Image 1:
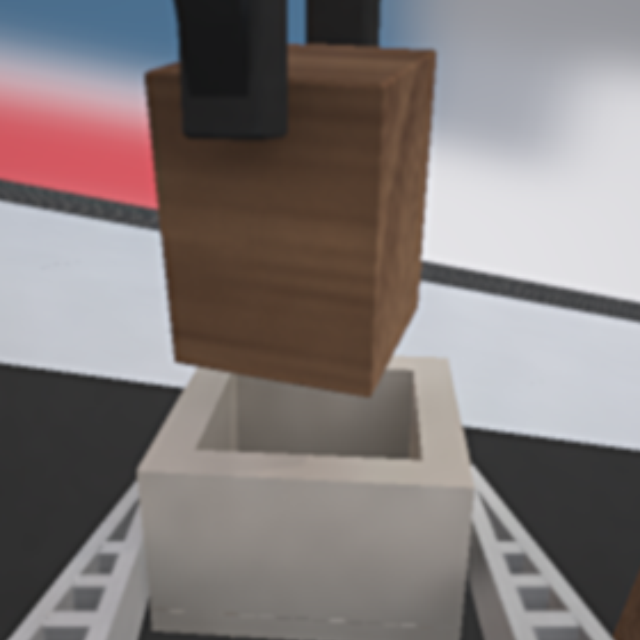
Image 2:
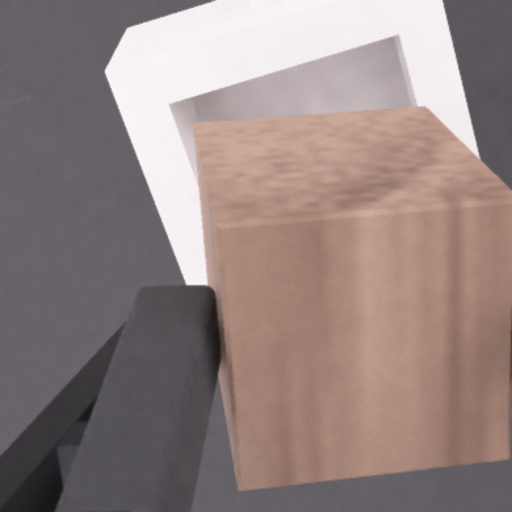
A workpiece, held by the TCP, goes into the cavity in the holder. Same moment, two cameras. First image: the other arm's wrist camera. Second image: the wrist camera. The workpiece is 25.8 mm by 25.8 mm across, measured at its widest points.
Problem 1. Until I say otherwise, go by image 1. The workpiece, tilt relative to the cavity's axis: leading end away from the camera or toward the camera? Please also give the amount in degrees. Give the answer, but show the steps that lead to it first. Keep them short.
If it were straight, the workpiece would be seen about 69° from end-on
It's seen about 63° from end-on
Its back end leans 69 - 63 = 6° toward the camera, so its leading end points away from the camera
Answer: away, 6°
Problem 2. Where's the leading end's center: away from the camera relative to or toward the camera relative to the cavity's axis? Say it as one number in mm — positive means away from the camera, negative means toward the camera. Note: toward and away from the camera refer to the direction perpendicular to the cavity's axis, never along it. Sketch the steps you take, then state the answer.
Image 1: leading end at [304, 335], cavity at [316, 405]
Image 2: leading end at [315, 225], cavity at [317, 180]
Let g be the gap along the axis, d the offset away from image 1's camera, and s the offset to the right in image 1
s ≈ -1.7 mm
In image 1 it looks 9.4 mm out along the axis: 0.9 g + 0.44 d = 9.4
In image 2 it looks -0.7 mm across the axis (right is positive): -0.96 d - 0.27 s = -0.7
Solving: g = 9.9 mm, d = 1.2 mm
Answer: 1.2
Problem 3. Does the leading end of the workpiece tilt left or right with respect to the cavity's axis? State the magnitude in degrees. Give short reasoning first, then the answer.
Leading end at [304, 335]
30 mm back along its center line: [302, 106]
If it were straight, that would be at [304, 102]
The difference has a component of 1.4 px left
At about 8.44 px/mm, that's 1.4 / 8.44 = 0.2 mm
Its back end leans asin(0.2 / 30) = 0° that way
Answer: 0°
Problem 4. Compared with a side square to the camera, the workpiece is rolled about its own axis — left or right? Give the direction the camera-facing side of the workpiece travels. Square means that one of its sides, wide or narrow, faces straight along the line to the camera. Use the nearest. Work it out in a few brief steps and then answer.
Across its leading end, its midline runs from [220, 322] to [394, 350]
Square to the camera, that would run from [212, 336] to [396, 335]
So it's rolled about 20° left
Answer: left
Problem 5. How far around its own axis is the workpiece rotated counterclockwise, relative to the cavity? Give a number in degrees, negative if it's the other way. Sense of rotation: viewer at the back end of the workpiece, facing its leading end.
-14
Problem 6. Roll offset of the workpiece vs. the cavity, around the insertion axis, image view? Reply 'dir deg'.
cw 14
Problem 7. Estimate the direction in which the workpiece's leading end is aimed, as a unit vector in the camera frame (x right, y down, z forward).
[0.00, 0.87, 0.49]
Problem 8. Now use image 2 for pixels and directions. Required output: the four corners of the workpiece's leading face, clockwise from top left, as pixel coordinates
[196, 125], [421, 108], [422, 315], [215, 335]
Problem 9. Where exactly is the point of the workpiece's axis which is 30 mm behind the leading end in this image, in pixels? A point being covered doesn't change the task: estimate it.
[363, 328]
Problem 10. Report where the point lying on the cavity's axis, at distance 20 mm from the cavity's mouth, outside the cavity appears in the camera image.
[323, 241]
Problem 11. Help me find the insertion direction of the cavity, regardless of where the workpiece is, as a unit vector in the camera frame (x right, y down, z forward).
[-0.05, -0.47, 0.88]
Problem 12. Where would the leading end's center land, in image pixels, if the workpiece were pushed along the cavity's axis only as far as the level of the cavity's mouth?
[312, 196]
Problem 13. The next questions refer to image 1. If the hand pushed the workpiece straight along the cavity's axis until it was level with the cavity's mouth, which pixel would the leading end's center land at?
[304, 401]
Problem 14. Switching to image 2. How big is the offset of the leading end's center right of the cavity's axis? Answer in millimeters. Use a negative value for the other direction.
-0.7
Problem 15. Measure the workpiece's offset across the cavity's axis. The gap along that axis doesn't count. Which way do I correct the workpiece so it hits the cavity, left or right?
right
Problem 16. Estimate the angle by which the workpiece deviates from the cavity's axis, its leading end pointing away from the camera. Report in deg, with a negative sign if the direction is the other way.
2
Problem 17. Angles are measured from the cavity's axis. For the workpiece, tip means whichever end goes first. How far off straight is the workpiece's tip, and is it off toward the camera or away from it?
2°, away from the camera
